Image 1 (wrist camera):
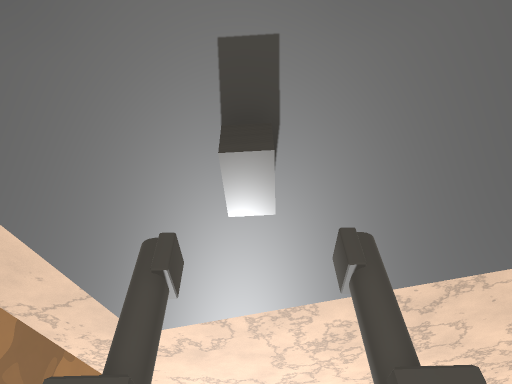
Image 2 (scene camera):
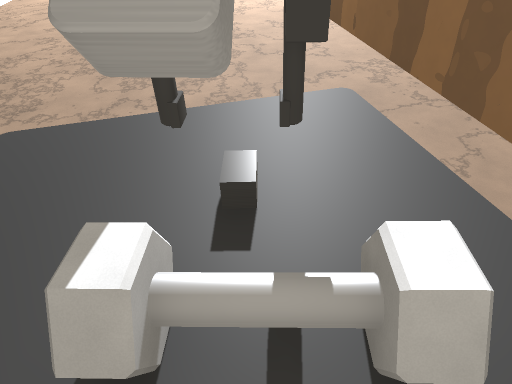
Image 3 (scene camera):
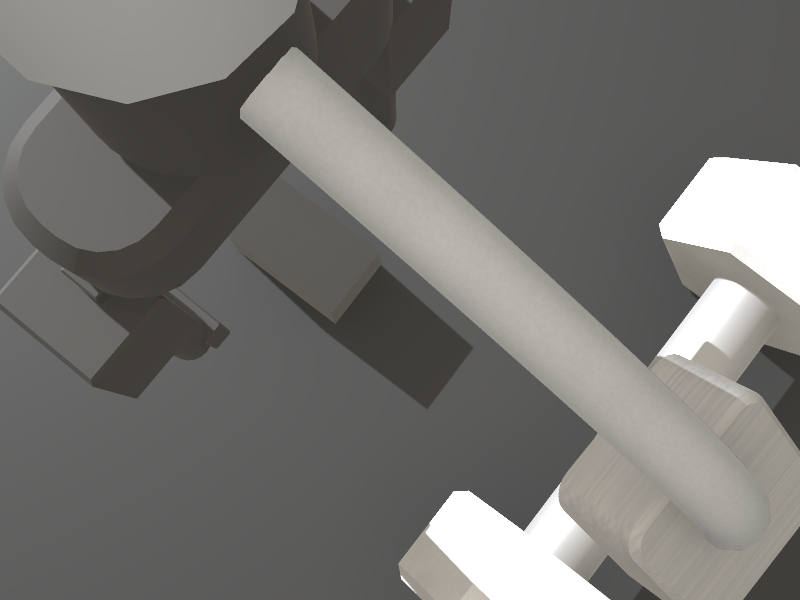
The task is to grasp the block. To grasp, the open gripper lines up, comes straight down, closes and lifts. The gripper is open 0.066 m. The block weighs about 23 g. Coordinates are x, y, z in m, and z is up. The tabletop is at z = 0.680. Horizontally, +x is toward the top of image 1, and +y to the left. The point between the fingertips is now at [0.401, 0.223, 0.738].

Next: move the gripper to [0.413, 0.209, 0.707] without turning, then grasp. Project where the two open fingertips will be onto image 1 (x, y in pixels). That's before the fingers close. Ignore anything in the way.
[218, 178] and [357, 174]

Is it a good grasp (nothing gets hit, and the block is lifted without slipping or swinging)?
No.
